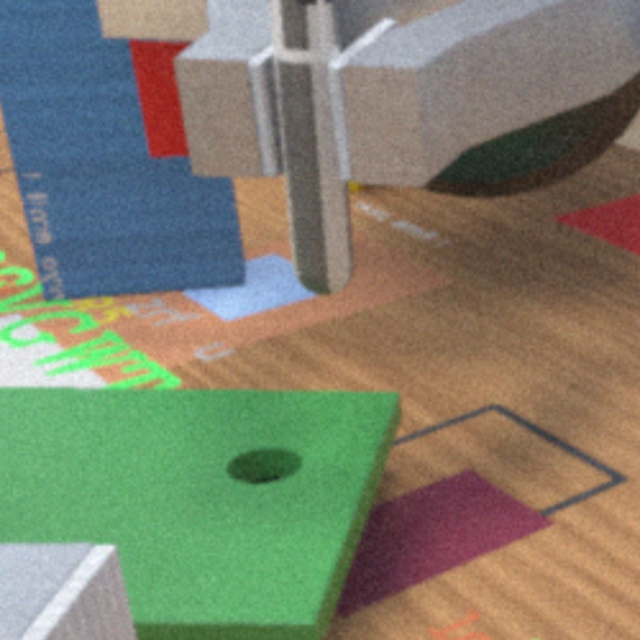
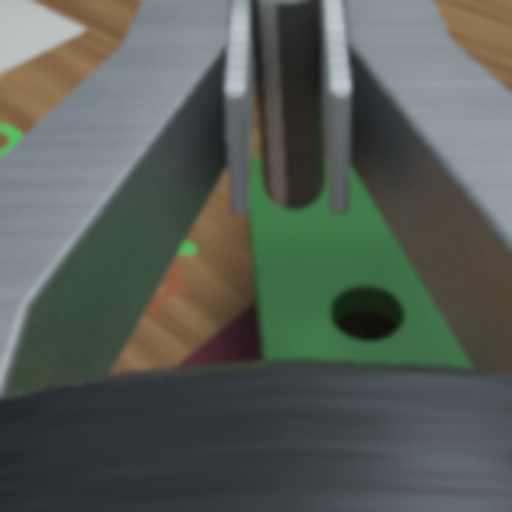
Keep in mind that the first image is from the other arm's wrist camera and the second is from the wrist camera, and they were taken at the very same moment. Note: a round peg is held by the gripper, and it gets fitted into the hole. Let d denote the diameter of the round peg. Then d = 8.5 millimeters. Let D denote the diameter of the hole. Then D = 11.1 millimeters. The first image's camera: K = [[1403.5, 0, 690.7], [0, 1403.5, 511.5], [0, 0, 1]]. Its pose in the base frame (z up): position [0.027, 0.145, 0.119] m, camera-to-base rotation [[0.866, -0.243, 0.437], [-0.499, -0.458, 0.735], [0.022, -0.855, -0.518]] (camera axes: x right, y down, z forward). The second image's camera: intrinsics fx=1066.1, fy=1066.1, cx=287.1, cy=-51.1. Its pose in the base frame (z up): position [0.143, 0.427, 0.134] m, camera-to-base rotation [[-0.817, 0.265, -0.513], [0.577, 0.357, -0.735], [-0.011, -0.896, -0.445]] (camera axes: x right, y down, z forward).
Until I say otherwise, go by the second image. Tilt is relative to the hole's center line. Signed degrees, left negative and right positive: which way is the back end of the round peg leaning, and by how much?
-2°

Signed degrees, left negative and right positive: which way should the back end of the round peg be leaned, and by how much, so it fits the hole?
+2°

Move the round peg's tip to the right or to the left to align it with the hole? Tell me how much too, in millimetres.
10 mm right

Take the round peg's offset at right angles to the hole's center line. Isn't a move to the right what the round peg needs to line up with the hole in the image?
Yes

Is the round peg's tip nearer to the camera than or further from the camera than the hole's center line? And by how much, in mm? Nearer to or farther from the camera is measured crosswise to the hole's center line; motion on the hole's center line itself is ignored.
6 mm nearer

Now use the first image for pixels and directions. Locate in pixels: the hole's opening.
(264, 465)

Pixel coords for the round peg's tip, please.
(325, 293)

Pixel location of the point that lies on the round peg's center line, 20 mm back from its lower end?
(315, 155)

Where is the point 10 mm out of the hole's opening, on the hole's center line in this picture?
(255, 406)

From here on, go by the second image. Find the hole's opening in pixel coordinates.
(367, 312)

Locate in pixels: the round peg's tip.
(295, 201)

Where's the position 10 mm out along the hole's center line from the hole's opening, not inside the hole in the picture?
(368, 261)

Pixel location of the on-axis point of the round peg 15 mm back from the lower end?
(290, 110)

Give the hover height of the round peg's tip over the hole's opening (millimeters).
26

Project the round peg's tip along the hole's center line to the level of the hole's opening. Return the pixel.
(296, 344)

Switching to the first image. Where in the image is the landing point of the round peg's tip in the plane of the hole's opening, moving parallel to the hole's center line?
(345, 451)

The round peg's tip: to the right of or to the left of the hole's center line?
right

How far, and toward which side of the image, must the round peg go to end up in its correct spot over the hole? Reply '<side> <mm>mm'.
left 12mm
